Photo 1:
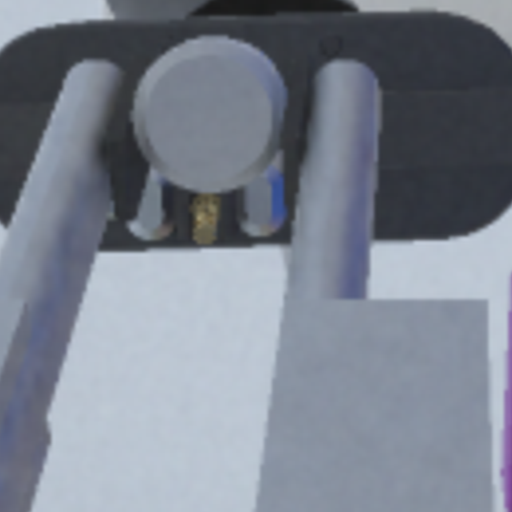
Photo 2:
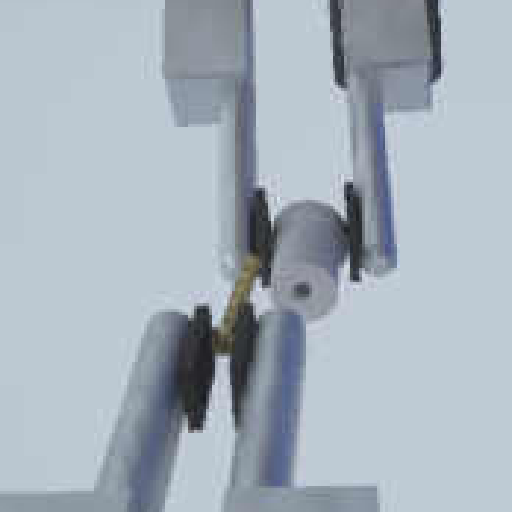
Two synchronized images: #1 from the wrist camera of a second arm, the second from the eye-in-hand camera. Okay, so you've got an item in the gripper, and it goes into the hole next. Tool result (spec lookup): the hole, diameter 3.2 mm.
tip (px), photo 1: [205, 234]
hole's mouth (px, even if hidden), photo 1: [227, 95]
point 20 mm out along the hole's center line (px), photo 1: [240, 80]
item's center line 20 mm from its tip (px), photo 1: [207, 210]
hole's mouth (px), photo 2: [303, 293]
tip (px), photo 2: [251, 262]
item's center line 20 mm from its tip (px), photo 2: [229, 330]
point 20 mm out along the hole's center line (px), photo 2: [297, 353]
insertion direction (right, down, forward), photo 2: [-0.03, -0.54, 0.84]
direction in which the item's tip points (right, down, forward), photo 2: [0.05, -0.54, 0.84]
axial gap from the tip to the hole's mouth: 24.3 mm
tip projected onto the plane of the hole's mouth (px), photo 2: [264, 194]
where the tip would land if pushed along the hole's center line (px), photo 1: [185, 272]
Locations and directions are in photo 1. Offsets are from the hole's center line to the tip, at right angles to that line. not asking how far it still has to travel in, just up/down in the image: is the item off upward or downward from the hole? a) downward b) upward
a
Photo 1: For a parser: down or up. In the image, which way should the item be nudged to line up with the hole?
up
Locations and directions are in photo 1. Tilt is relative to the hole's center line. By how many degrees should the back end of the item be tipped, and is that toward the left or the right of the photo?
5°, toward the right.
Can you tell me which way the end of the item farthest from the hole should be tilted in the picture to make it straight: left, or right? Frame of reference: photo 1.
Right
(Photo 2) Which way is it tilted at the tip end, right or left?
right
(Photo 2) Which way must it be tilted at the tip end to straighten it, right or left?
left
